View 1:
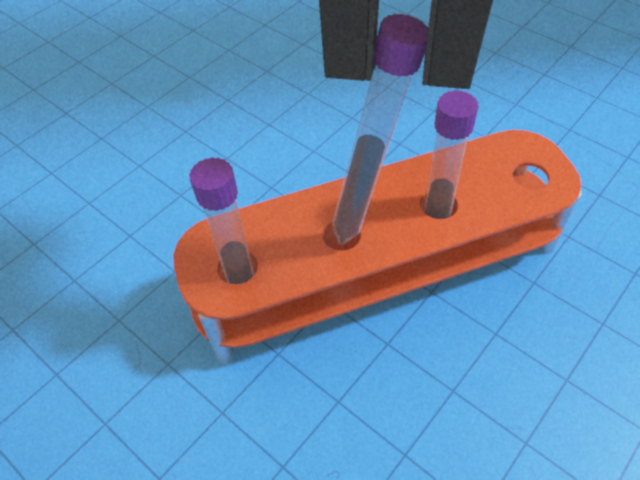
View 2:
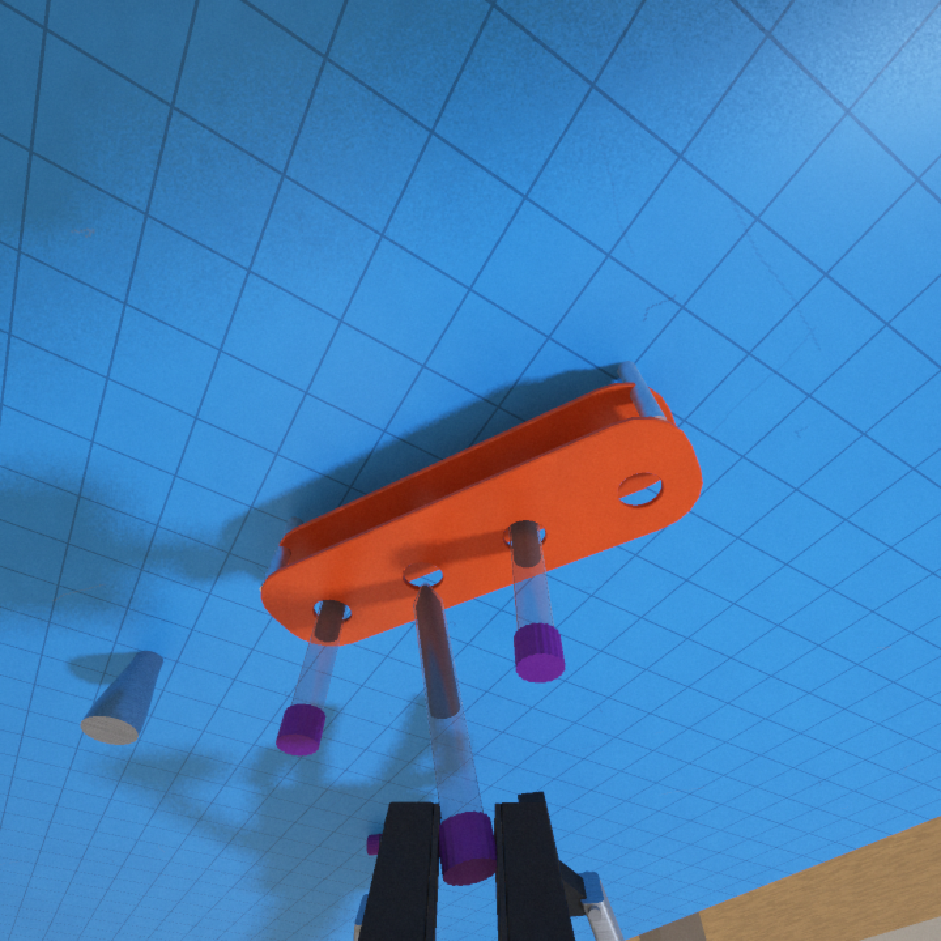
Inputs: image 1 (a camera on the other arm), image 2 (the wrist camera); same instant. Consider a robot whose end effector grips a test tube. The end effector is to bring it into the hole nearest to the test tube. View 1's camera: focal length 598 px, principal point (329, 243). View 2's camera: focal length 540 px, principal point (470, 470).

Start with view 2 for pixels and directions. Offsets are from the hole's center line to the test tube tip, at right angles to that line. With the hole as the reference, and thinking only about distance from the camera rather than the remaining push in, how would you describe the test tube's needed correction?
Closer to the camera
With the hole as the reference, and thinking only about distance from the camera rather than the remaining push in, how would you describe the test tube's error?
Further from the camera than the target
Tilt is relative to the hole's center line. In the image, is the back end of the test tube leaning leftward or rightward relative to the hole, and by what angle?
Rightward, 10°
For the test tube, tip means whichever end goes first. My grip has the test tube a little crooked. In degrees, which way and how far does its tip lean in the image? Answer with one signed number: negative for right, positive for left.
10°
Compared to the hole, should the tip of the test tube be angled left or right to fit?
Right.
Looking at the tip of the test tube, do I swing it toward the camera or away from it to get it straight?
Toward
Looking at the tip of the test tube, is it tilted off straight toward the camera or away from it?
Away
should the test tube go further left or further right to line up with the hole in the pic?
further left
